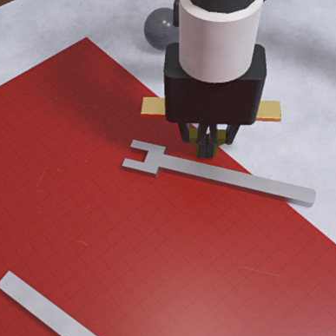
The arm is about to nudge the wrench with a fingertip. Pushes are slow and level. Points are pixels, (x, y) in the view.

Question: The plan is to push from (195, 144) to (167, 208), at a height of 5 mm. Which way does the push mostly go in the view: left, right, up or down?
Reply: down

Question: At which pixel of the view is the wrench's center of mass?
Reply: (207, 173)

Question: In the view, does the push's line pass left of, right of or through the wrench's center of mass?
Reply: Left of it

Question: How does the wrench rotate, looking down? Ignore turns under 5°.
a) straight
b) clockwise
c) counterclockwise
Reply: c
